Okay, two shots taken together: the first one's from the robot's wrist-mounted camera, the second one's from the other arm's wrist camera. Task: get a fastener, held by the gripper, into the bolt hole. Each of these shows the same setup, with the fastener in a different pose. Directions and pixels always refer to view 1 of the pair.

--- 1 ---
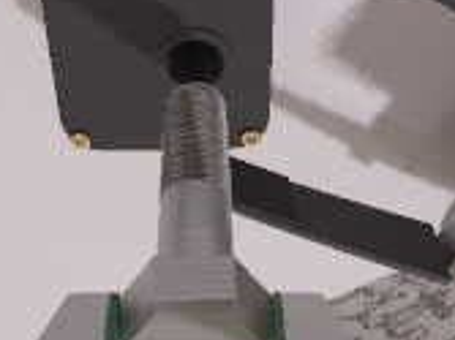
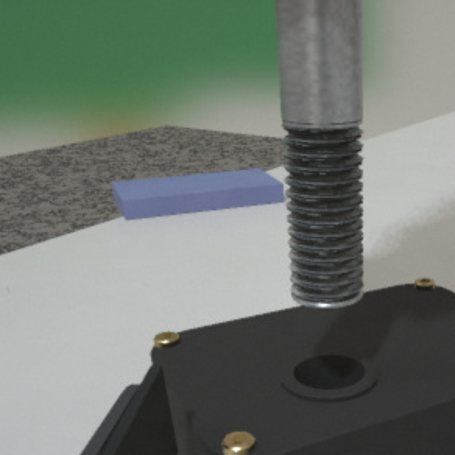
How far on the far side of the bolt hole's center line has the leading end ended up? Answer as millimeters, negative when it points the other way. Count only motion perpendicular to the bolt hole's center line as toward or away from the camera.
0.0
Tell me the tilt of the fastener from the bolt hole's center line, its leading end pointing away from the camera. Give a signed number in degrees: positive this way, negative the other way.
0.0
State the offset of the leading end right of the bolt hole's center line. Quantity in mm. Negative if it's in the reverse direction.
0.0
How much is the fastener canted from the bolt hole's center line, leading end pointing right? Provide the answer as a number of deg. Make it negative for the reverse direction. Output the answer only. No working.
0.0
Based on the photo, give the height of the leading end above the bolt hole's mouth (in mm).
18.6

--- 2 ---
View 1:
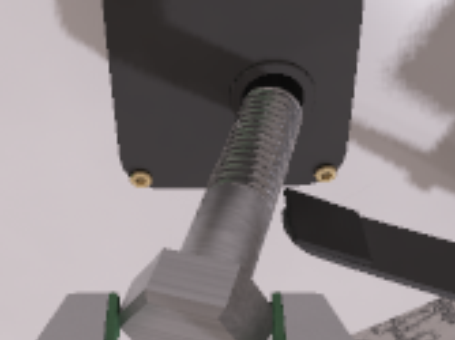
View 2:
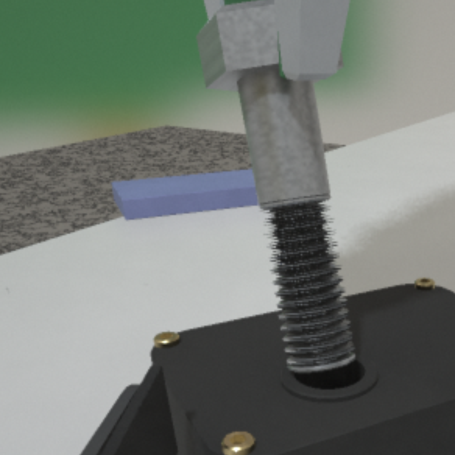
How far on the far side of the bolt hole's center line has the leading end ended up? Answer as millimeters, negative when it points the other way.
1.7
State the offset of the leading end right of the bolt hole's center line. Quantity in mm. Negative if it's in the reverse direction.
-0.3
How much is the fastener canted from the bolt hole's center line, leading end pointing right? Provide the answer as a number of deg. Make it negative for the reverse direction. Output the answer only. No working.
17.1
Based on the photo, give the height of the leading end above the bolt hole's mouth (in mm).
2.3

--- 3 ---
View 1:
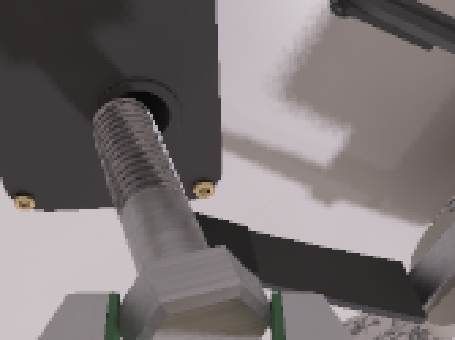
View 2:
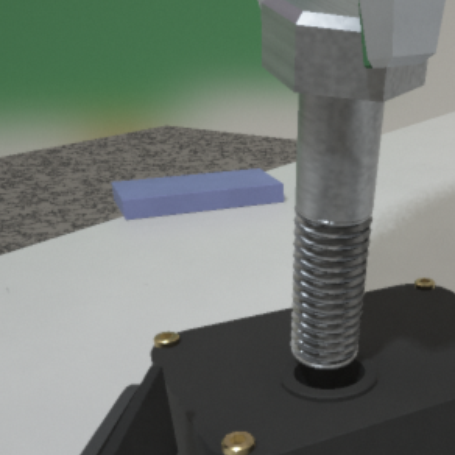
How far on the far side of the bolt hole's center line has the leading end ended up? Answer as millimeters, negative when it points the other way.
-0.7
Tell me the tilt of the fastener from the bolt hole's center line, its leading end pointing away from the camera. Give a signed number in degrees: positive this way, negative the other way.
0.5
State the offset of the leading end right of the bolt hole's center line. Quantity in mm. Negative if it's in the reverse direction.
-4.7
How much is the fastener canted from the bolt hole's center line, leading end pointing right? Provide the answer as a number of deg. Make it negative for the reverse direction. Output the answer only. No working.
-11.6
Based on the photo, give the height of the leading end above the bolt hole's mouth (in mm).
3.2
